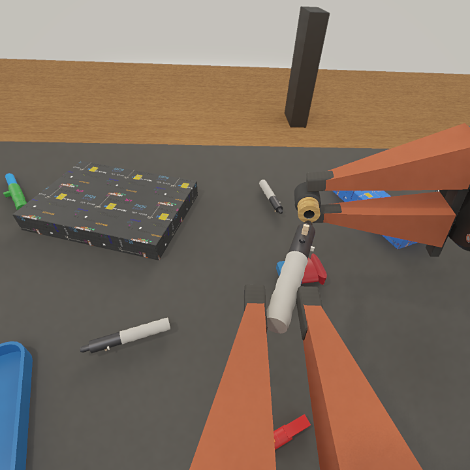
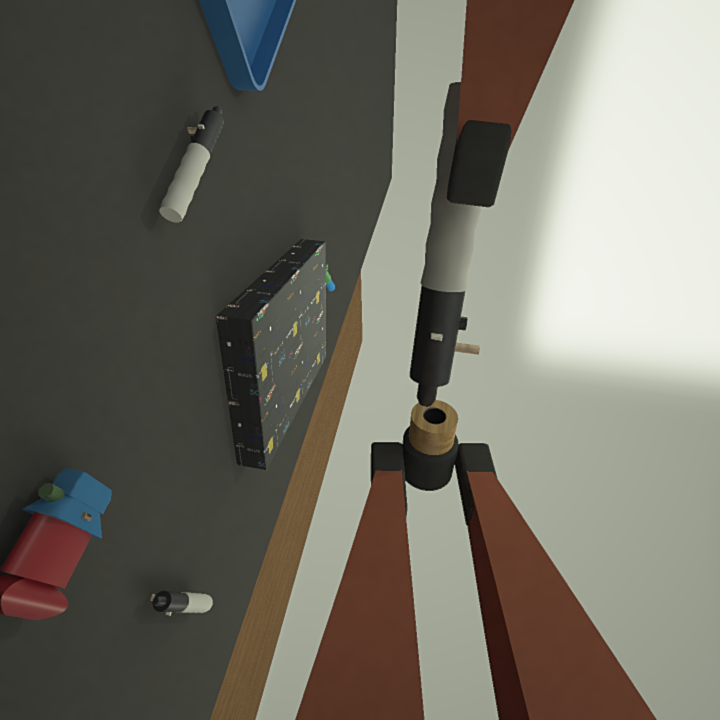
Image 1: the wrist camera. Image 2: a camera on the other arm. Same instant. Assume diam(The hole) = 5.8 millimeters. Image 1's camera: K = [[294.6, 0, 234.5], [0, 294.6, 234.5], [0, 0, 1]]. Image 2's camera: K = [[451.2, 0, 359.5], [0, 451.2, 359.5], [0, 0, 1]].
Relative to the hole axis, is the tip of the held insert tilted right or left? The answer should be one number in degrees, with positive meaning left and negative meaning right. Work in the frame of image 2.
1

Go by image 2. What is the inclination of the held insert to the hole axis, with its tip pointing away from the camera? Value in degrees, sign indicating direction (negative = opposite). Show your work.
Tip at [425, 403]
30 mm back along its center line: [442, 293]
If it were straight, that would be at [438, 306]
The difference has a component of 17.7 px away from the camera
At about 2.25 px/mm, that's 17.7 / 2.25 = 7.9 mm
Its back end leans asin(7.9 / 30) = 15° that way, so its tip points towards the camera
Final answer: -15
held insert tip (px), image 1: [308, 222]
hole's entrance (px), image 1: [309, 214]
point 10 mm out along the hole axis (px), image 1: [310, 225]
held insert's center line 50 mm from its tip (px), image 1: [288, 285]
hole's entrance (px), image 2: [434, 415]
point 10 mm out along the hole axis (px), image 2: [439, 388]
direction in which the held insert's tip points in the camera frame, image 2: [-0.08, 0.91, 0.41]
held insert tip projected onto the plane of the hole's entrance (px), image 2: [423, 414]
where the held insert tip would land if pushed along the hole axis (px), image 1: [308, 218]
